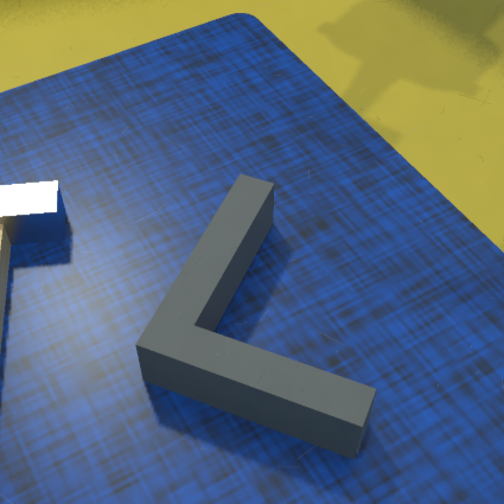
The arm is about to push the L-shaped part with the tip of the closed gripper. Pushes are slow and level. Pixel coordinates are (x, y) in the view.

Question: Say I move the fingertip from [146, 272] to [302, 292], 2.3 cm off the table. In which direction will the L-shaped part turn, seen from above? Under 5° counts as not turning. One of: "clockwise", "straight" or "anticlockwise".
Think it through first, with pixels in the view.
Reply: In the view, it goes mostly right.
The center of mass is at [236, 322]. Projected to the push's height, it's at [235, 316].
The push's line passes above the center of mass.
Pushing right, above the center of mass, turns it clockwise.
Answer: clockwise
